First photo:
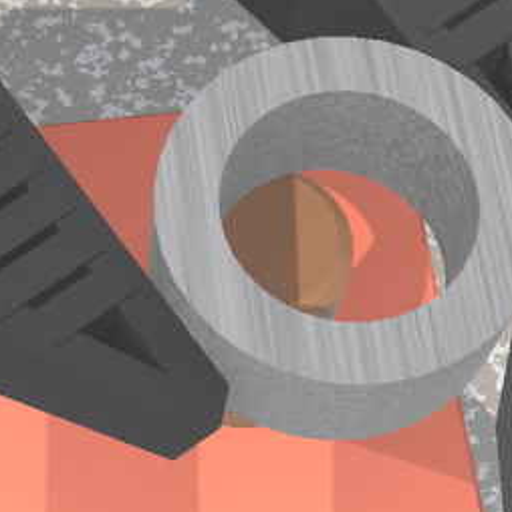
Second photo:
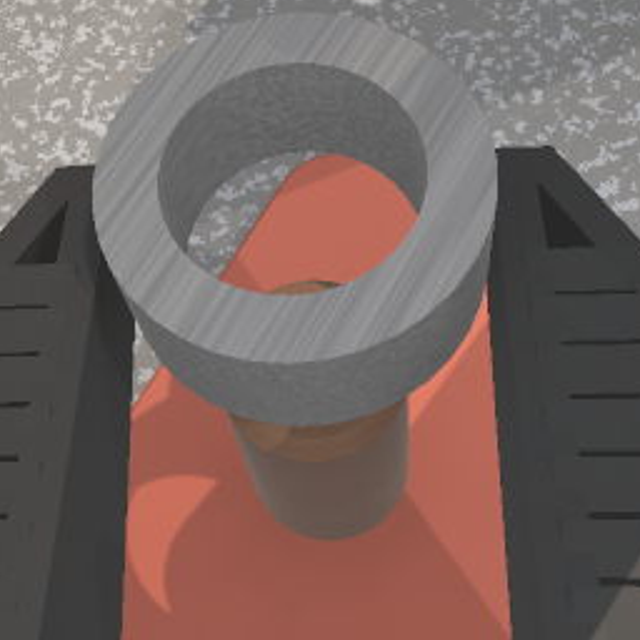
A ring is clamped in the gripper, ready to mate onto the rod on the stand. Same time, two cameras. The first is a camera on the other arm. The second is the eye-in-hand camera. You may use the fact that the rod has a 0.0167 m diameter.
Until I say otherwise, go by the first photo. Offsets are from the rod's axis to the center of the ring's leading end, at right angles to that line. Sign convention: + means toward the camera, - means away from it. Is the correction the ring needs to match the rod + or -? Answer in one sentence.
The correction is -.

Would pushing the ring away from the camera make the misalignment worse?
No

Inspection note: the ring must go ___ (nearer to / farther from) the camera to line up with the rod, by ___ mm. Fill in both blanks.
Farther from, 5 mm

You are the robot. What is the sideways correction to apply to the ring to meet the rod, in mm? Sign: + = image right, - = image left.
-6 mm

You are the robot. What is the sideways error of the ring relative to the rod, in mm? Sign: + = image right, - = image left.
+6 mm
